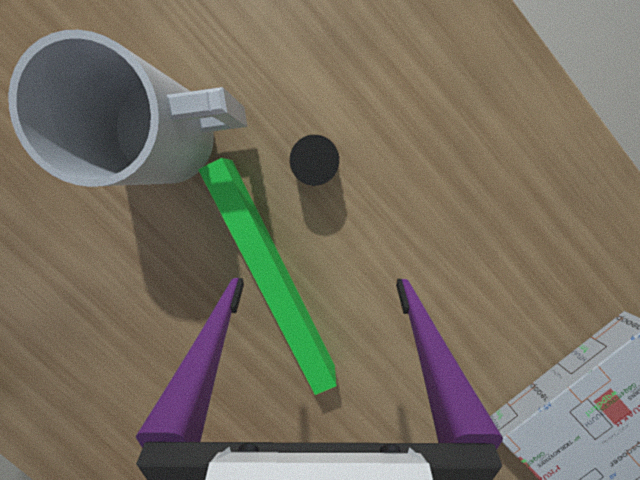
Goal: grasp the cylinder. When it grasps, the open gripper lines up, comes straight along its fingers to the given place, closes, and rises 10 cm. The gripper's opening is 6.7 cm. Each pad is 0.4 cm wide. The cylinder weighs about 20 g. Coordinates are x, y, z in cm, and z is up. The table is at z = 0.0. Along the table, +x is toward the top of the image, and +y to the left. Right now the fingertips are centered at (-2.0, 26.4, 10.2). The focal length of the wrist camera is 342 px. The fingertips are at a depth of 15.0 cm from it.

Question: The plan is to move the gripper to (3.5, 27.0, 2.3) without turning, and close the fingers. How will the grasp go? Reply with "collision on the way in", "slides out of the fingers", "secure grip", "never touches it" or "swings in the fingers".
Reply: secure grip

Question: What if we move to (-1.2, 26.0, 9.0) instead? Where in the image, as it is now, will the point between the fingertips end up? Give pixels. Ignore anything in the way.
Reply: (329, 257)

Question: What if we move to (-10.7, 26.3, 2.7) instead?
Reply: (321, 369)

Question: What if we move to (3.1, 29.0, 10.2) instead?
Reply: (257, 163)

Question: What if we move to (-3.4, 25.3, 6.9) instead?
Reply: (340, 288)

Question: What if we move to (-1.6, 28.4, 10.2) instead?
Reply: (275, 272)

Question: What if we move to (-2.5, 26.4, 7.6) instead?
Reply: (320, 276)

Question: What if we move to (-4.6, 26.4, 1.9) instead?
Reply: (320, 283)
